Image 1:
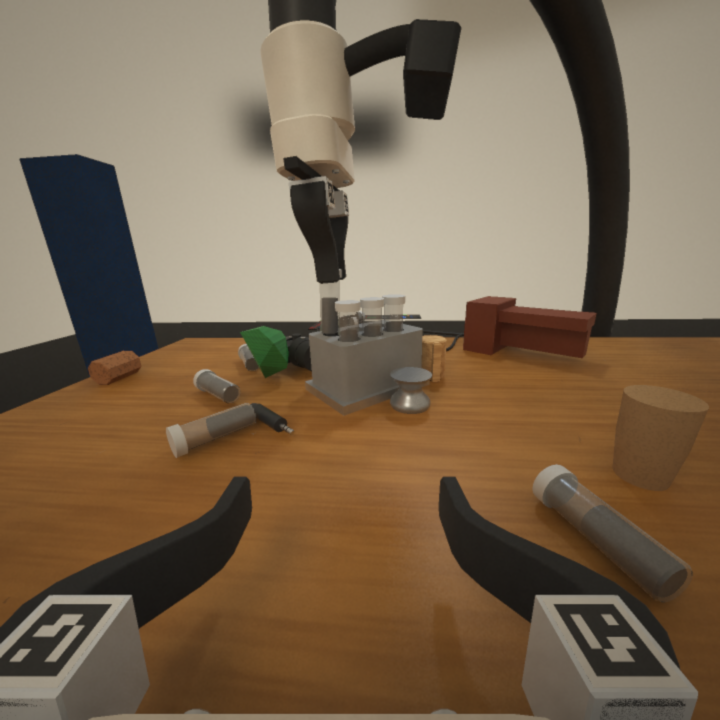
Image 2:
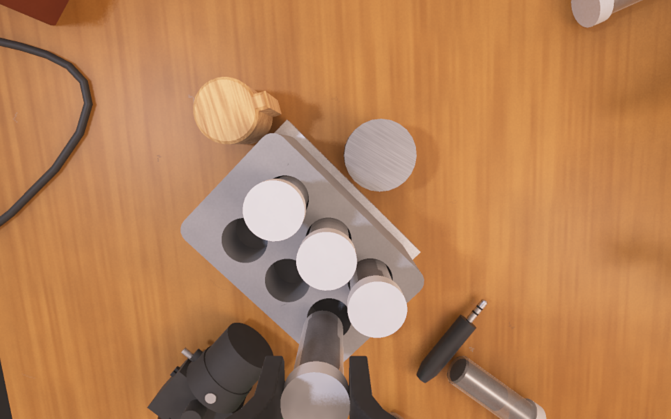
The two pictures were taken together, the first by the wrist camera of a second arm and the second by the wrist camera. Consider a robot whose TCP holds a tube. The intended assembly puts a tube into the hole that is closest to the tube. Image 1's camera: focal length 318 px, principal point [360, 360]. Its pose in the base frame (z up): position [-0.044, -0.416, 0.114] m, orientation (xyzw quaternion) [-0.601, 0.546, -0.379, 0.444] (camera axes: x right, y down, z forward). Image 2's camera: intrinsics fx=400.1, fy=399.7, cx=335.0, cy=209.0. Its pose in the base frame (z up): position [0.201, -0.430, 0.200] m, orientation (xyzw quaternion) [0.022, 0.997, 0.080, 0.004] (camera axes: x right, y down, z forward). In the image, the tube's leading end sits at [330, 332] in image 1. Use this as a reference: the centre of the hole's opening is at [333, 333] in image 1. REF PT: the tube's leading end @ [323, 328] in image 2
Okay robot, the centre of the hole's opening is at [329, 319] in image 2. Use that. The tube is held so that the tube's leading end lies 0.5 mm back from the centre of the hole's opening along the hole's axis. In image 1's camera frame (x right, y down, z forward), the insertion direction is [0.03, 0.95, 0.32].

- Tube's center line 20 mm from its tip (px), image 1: [329, 308]
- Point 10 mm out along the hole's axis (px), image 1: [333, 321]
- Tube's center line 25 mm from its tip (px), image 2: [319, 359]
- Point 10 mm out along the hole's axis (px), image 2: [328, 331]
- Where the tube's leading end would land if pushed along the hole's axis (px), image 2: [323, 328]
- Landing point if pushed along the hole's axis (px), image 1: [330, 333]
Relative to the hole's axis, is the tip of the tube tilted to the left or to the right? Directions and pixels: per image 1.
Left
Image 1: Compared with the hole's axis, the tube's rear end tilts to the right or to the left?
Right
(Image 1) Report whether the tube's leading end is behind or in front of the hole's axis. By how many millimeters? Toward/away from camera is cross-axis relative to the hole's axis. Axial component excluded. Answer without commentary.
Behind, 3.3 mm
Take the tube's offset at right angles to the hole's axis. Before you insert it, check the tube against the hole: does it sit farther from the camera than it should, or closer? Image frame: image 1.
Farther
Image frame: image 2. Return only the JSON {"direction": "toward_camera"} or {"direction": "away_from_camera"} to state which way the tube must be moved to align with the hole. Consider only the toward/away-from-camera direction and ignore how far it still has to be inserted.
{"direction": "toward_camera"}
